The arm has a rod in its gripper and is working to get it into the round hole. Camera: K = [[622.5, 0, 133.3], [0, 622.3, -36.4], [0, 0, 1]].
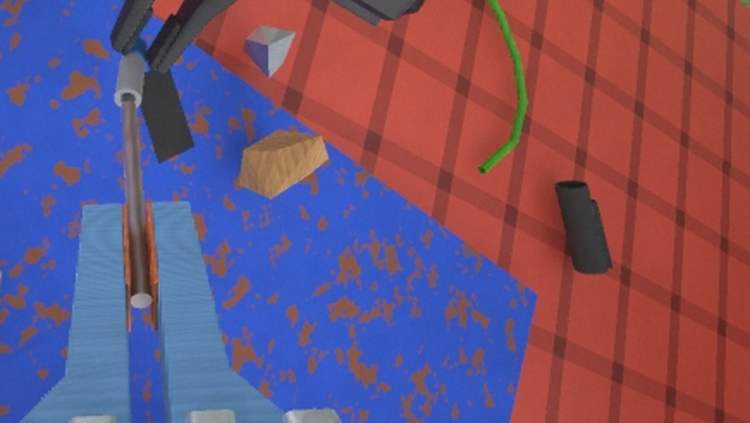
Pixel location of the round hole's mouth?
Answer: (127, 99)

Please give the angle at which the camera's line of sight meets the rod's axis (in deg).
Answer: 37.8

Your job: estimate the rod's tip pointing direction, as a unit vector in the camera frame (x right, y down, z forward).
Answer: [-0.05, -0.42, 0.91]

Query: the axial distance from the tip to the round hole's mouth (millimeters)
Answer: 12.6

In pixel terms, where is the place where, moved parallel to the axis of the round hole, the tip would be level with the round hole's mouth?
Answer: (132, 76)

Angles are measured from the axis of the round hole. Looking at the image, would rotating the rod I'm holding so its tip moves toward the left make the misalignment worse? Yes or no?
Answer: Yes

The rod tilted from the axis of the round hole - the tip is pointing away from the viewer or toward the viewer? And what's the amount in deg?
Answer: 6.0° away

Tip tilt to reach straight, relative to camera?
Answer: 6.0° toward the camera.

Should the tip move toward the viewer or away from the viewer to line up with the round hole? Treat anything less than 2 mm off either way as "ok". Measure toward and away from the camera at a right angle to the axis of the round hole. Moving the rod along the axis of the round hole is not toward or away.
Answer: Away

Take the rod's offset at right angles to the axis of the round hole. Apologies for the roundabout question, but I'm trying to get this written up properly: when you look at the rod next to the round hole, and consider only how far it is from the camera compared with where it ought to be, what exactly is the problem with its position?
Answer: It's too close to the camera

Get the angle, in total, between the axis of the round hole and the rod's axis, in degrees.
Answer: 9.4
